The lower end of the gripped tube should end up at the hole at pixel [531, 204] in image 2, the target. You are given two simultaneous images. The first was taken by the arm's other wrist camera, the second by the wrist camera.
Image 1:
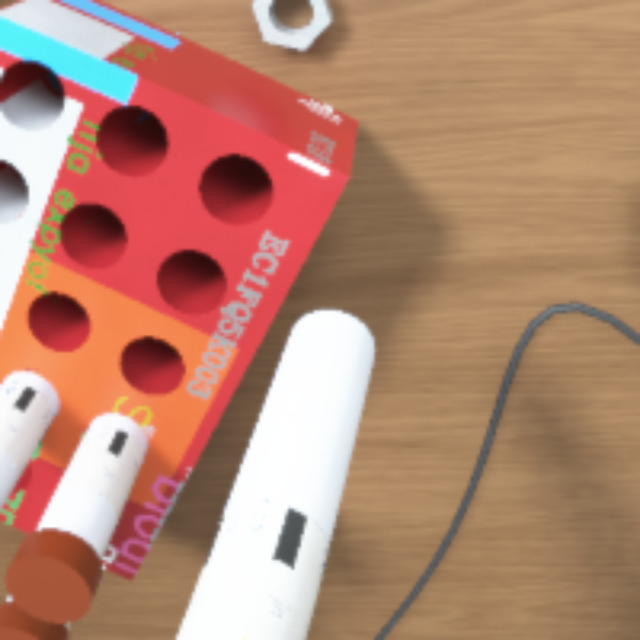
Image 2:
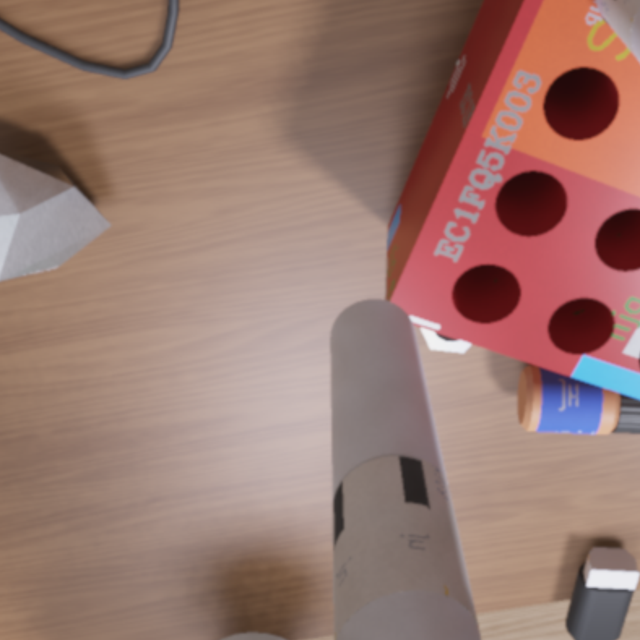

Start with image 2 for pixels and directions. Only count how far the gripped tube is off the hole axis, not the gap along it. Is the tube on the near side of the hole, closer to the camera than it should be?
No

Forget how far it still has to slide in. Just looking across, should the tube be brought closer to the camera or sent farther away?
closer

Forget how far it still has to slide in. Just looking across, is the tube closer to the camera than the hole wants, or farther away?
farther away

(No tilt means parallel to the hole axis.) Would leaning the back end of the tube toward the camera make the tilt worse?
Yes

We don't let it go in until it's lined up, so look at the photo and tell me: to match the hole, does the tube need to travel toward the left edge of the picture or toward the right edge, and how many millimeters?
Toward the right edge, 40 mm

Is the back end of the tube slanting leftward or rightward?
It slants rightward.

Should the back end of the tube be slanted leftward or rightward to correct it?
It should be slanted leftward.

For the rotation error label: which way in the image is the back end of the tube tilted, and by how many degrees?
Right, 5.6°
